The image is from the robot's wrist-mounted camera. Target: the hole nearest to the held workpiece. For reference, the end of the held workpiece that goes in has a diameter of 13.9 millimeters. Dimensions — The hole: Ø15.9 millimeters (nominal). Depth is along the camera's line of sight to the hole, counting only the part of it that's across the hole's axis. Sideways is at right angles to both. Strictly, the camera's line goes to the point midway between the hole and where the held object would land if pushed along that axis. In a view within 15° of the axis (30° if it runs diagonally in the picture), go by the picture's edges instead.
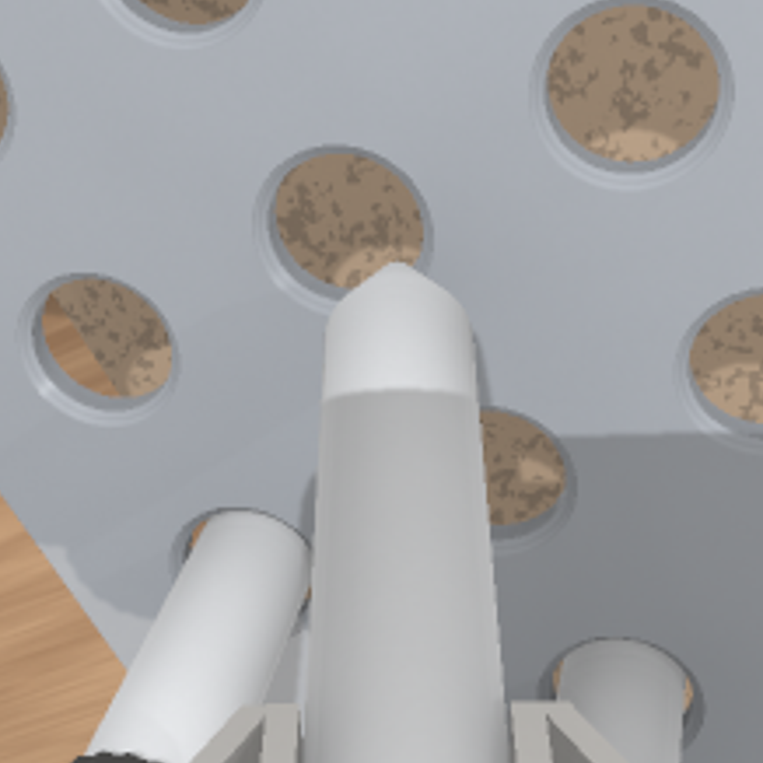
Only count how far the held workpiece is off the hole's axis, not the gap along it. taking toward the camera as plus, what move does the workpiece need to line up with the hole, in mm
+1.2 mm
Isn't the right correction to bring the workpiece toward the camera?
Yes
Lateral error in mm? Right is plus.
6.8 mm
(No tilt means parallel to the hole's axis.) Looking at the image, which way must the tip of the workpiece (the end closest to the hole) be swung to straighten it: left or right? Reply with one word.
right
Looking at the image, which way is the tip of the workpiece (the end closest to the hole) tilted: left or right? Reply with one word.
left
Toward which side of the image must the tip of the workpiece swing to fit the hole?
Right
